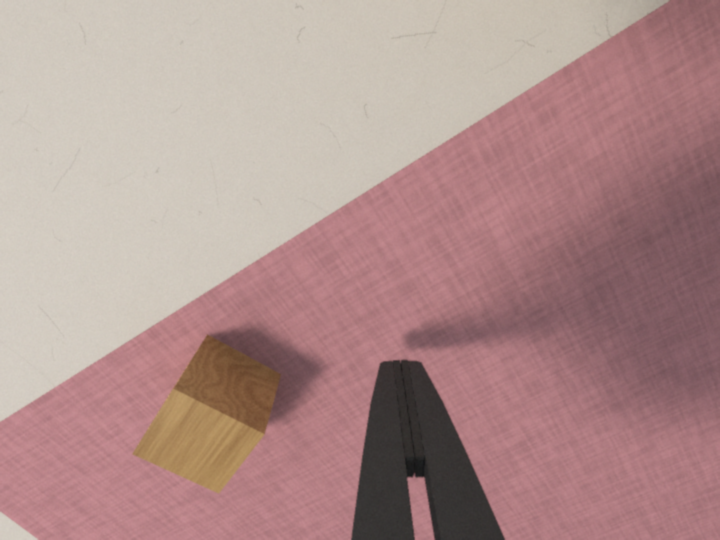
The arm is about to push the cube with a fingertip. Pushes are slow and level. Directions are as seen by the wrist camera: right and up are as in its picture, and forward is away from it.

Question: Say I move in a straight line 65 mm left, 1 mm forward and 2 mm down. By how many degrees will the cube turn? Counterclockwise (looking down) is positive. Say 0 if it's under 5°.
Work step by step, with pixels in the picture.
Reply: The push goes from (400, 367) to (168, 372).
In the picture, it goes mostly left.
The center of mass is at (212, 410).
The push's line passes above the center of mass.
Pushing left, above the center of mass, turns it counterclockwise.
Answer: 31
